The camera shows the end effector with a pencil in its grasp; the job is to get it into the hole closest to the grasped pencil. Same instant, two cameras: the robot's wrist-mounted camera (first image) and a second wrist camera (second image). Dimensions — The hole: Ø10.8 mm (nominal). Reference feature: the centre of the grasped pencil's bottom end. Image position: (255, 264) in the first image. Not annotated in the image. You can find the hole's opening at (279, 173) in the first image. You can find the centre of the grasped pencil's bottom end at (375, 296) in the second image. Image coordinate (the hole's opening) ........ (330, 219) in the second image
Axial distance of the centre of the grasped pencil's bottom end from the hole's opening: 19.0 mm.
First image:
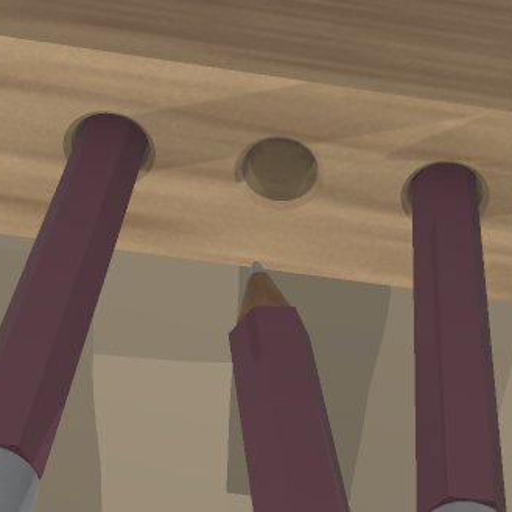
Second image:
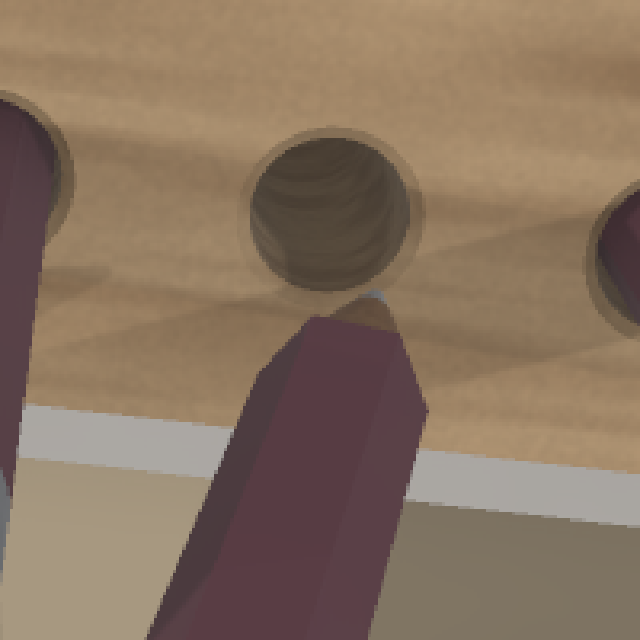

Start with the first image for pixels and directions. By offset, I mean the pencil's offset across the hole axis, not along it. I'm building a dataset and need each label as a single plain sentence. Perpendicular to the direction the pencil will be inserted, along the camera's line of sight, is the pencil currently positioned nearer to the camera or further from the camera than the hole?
It is positioned further from the camera.
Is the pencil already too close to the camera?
No
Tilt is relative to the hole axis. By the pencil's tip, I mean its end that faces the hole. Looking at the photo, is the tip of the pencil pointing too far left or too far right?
It's pointing too far left.
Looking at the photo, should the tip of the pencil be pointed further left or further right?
It should be pointed further right.
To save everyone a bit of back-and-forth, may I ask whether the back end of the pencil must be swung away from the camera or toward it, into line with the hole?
Away
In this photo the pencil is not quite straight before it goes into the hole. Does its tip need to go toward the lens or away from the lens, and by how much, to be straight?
Toward the lens, 6°
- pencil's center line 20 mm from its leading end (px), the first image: (275, 367)
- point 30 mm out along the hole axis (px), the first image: (258, 320)
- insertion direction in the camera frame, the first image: [-0.01, -0.53, 0.85]
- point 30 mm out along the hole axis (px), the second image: (367, 367)
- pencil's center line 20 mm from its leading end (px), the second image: (327, 435)
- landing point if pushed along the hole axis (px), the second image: (351, 210)
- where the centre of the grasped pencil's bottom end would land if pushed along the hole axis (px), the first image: (269, 177)
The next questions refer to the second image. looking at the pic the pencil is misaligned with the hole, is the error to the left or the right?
to the right
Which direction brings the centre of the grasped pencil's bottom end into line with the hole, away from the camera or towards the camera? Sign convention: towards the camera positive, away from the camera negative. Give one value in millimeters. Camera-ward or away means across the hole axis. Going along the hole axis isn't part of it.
0
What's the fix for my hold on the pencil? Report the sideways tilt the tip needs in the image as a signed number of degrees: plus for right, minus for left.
-13°
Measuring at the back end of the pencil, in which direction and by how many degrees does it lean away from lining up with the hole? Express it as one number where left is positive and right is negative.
+13°
